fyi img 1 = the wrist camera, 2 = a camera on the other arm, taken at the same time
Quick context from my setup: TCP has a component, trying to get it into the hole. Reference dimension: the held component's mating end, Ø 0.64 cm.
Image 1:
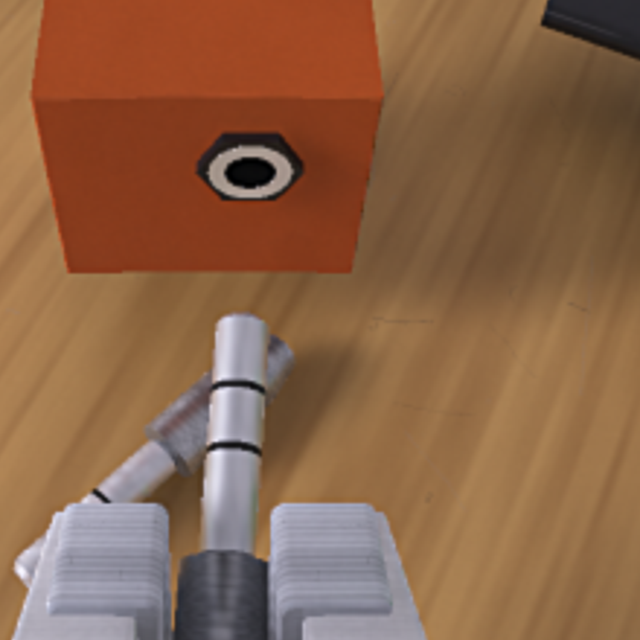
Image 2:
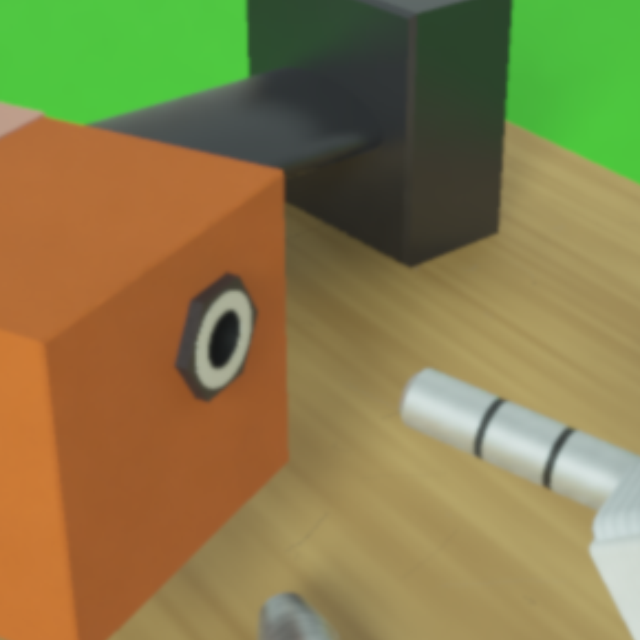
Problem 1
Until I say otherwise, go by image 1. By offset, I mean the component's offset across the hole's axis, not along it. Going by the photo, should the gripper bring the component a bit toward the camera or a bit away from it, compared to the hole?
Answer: A bit away from the camera, 0.9 mm.

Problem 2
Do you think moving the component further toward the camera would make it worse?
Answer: Yes

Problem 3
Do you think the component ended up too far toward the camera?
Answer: Yes

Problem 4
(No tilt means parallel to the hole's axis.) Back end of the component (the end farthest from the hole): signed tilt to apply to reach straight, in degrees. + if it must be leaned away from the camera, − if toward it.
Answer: -5°

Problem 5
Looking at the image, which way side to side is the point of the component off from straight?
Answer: Right

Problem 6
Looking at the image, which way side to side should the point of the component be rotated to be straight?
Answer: Left

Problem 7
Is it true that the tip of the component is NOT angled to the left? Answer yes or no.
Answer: yes

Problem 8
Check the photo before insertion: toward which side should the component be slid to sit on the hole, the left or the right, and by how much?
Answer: The right, 1.2 mm

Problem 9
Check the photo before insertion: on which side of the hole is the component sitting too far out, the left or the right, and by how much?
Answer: The left, 1.2 mm
